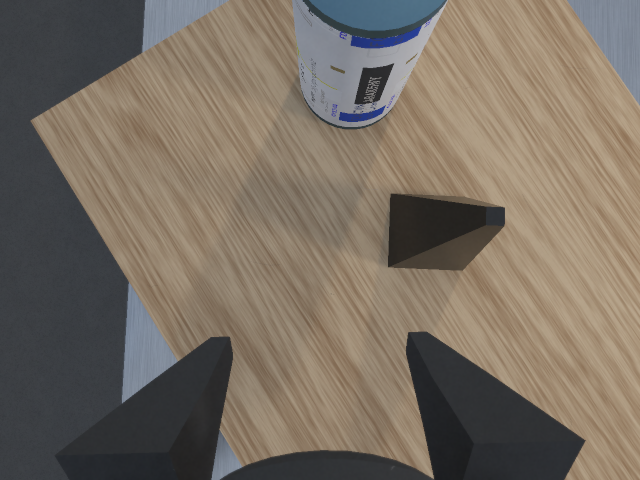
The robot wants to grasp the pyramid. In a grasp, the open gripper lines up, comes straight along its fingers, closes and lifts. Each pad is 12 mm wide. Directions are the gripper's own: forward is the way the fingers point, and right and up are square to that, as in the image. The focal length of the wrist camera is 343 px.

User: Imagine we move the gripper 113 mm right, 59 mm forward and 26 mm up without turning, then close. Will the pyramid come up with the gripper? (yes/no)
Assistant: no

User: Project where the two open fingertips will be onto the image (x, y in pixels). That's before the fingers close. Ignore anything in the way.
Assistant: (467, 220) and (601, 217)

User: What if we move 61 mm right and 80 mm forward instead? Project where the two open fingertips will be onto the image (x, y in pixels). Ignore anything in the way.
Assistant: (359, 247) and (474, 244)

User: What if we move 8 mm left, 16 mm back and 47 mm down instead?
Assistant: (218, 457) and (384, 453)

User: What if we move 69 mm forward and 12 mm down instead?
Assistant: (258, 276) and (376, 273)

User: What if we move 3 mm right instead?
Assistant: (240, 345) and (415, 341)

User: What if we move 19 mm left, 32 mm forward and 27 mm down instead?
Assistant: (214, 340) and (350, 337)

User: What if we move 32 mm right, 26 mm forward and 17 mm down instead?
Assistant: (313, 331) and (456, 328)

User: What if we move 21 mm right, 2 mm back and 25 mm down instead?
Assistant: (287, 392) and (450, 387)
